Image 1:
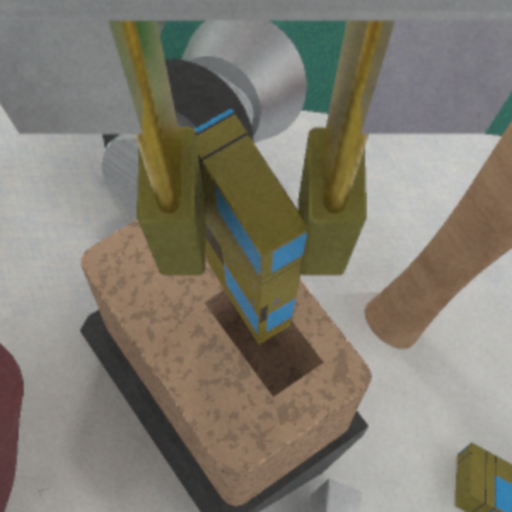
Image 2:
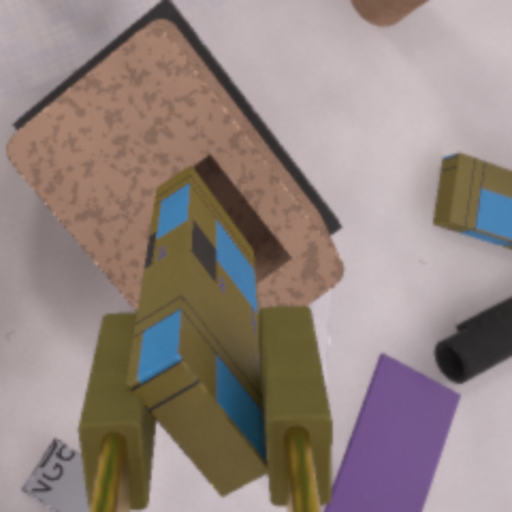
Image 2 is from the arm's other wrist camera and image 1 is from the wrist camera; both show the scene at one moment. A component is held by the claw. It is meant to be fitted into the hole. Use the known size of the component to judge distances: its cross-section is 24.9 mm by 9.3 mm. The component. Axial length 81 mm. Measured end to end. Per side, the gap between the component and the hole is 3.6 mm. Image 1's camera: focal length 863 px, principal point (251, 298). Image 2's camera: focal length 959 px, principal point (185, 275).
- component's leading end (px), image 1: (248, 294)
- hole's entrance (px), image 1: (263, 332)
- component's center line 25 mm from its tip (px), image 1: (248, 268)
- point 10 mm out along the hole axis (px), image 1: (264, 318)
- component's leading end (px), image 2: (205, 219)
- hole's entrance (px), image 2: (224, 227)
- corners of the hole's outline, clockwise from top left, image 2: (154, 196), (210, 153), (292, 258), (237, 298)
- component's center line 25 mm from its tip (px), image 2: (204, 267)
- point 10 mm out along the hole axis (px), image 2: (224, 238)
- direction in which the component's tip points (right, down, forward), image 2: [0.03, -0.44, 0.90]
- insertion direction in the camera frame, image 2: [0.02, -0.29, 0.96]
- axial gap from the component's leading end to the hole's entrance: 13.1 mm
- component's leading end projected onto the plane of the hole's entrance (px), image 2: (206, 205)
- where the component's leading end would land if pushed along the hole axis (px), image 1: (248, 312)
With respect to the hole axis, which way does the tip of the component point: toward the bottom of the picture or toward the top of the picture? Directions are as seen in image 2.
up
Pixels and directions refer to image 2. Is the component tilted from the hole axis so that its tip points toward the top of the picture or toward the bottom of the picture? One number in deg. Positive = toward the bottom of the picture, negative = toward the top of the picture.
-9
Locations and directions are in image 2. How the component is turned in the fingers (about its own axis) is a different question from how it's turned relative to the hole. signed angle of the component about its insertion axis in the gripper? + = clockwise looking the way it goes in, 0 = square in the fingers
-32°
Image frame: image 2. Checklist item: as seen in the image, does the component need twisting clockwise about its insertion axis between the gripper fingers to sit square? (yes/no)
Yes
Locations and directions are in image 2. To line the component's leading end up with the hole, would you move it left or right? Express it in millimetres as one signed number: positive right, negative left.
4.4
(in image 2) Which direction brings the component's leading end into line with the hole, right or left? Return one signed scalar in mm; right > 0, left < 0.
4.4
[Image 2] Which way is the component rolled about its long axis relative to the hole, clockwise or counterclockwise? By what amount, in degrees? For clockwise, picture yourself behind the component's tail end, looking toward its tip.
4° clockwise
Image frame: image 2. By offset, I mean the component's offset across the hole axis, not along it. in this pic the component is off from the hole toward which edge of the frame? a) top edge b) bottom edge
a
